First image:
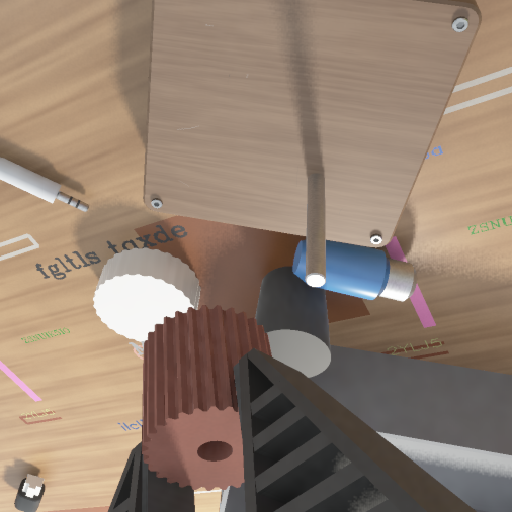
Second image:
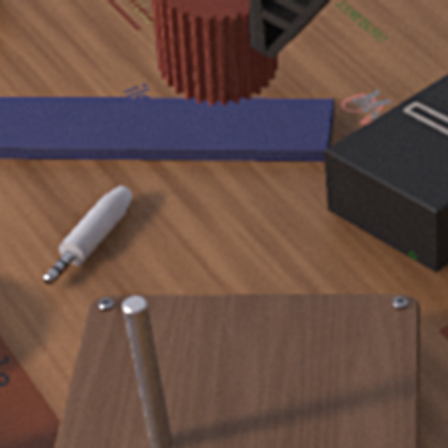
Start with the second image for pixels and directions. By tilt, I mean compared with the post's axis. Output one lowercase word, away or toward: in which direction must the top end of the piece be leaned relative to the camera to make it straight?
away
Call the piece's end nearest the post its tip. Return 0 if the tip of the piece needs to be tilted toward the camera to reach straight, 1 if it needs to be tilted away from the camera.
0
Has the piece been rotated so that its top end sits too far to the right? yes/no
yes
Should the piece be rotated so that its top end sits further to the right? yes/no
no
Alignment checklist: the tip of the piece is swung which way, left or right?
left
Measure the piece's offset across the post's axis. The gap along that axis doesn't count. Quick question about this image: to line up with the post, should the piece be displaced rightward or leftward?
It should be displaced leftward.
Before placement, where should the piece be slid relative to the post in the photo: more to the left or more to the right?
It should be slid more to the left.
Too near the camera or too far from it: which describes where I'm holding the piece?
Too far from it.
